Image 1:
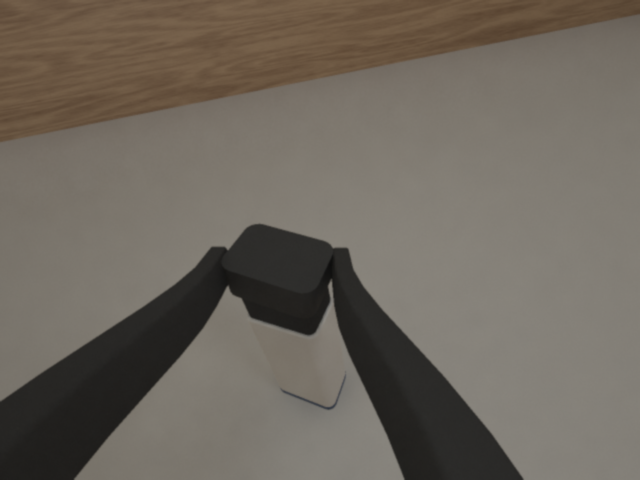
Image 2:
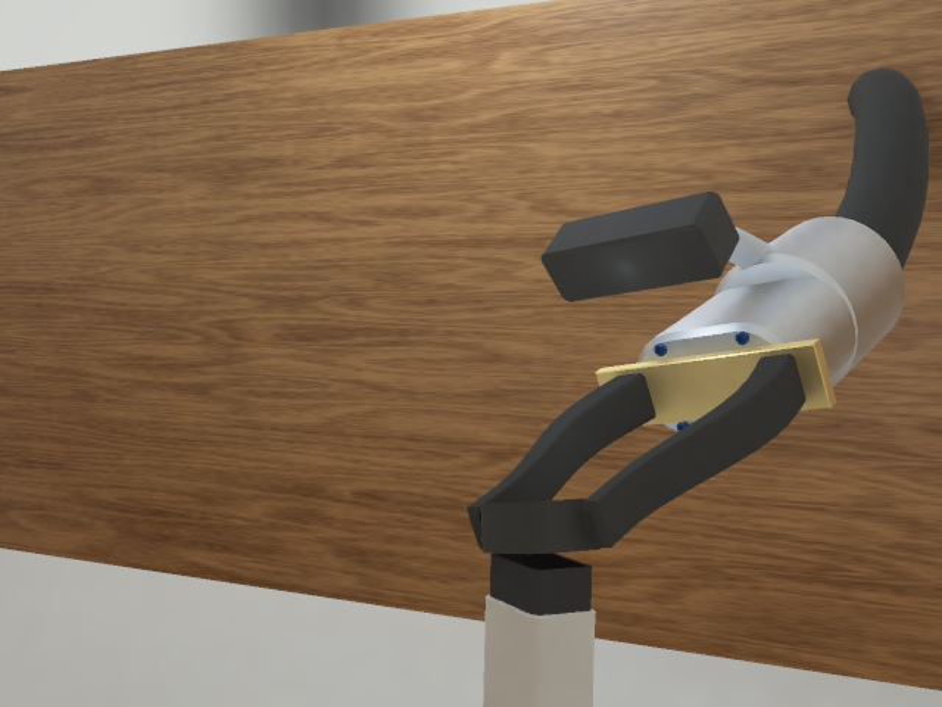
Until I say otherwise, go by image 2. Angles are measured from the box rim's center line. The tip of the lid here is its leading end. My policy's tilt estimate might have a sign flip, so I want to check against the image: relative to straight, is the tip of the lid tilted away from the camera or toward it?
The tip is tilted toward the camera.
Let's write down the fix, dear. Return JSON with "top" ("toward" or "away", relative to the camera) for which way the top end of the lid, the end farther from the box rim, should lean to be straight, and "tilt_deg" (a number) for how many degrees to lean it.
{"top": "toward", "tilt_deg": 7.5}
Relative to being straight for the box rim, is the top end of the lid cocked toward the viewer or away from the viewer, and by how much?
Away from the viewer, 7.5°
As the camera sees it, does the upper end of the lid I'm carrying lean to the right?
No
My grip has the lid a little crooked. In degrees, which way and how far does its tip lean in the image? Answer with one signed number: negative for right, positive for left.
-4.7°
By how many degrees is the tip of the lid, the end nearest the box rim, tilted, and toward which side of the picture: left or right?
4.7° to the right
